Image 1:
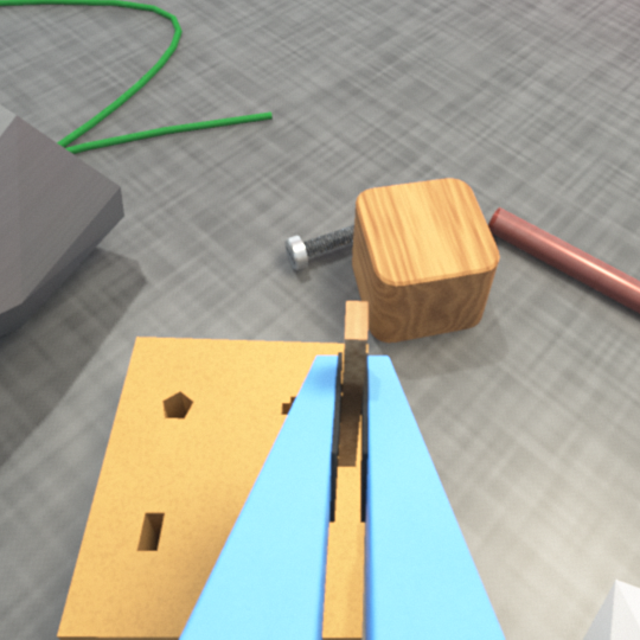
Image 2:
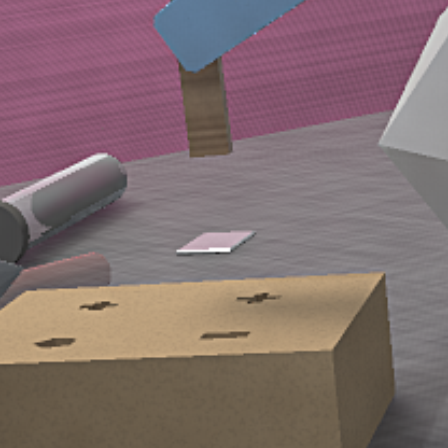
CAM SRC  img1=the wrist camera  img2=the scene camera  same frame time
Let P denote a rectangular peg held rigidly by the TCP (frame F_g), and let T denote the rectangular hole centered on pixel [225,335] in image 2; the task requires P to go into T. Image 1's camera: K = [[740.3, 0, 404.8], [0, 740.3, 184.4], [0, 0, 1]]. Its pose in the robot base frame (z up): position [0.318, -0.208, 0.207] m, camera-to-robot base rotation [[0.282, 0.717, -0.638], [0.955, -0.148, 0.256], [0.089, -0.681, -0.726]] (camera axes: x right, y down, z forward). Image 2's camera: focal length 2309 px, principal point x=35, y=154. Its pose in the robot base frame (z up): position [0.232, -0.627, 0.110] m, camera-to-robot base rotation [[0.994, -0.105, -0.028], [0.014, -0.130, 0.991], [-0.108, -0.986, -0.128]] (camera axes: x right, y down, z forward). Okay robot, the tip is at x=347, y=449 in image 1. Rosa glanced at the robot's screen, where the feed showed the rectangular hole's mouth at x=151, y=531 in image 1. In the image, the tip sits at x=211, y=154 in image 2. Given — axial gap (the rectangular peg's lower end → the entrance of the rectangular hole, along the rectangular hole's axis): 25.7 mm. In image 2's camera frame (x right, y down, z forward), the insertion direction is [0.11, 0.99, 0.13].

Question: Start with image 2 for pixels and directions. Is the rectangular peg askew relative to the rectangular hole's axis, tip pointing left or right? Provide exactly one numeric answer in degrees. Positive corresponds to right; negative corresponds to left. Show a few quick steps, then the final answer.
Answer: Tip at x=211, y=154
10 mm back along its center line: x=205, y=103
If it were straight, that would be at x=206, y=103
The difference has a component of 1.3 px left
At about 5.24 px/mm, that's 1.3 / 5.24 = 0.2 mm
Its top leans asin(0.2 / 10) = 1° that way, so its tip points right
Answer: 1

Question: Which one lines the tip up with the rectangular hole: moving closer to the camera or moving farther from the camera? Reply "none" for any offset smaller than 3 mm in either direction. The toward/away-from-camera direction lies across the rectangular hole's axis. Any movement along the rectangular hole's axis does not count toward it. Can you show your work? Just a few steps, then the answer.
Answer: Image 2: tip at x=211, y=154, rectangular hole at x=225, y=335
Image 1: tip at x=347, y=449, rectangular hole at x=151, y=531
Let g be the gap along the axis, d the offset away from image 2's camera, and s the offset to the right in image 2
s ≈ 0.8 mm
In image 2 it looks 34.6 mm out along the axis: 0.98 g + 0.21 d = 34.6
In image 1 it looks 41.3 mm across the axis (right is positive): 0.93 d - 0.38 s = 41.3
Solving: g = 25.7 mm, d = 44.7 mm
Answer: Closer
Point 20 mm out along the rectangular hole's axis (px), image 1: x=135, y=499
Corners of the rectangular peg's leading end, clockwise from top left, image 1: x=339, y=432, x=356, y=433, x=355, y=467, x=338, y=466
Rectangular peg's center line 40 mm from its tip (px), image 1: x=354, y=350
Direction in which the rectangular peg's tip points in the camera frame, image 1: [-0.09, 0.70, 0.71]
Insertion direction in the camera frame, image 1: [-0.09, 0.68, 0.73]
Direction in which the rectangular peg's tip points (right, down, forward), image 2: [0.13, 0.98, 0.12]
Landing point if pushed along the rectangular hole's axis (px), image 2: x=224, y=285
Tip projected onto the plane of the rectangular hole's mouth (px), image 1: x=344, y=494

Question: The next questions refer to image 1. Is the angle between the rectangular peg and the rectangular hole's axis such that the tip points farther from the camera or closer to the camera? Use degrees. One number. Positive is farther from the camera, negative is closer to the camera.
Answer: -1

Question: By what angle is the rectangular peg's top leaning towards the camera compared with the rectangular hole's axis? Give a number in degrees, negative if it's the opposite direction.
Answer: -1
